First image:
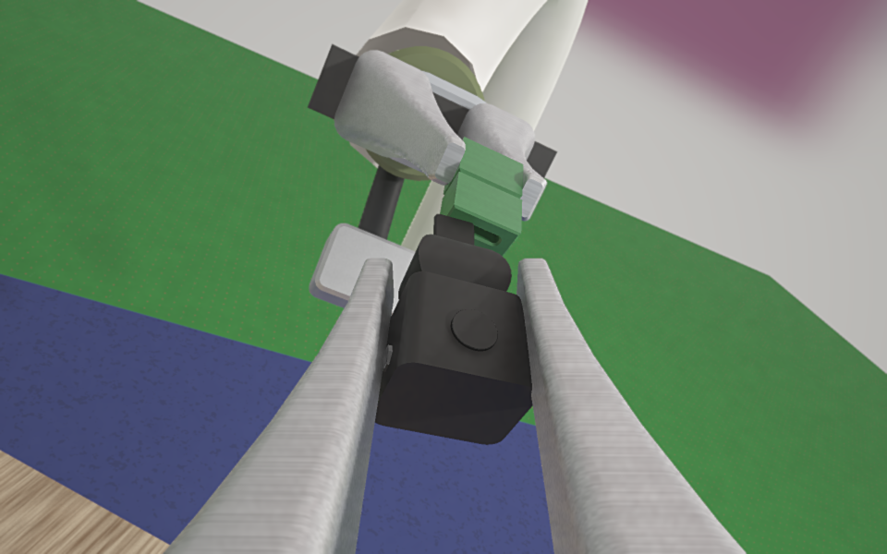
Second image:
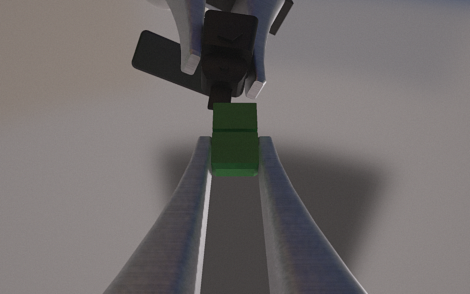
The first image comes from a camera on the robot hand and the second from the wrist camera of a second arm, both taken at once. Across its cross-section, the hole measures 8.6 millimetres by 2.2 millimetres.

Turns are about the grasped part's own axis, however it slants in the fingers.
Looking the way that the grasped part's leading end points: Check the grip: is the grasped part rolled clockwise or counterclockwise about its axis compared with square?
clockwise
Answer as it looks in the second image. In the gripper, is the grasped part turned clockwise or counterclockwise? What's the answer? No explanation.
counterclockwise
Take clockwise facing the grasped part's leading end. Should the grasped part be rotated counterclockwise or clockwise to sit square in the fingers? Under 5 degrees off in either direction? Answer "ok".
clockwise
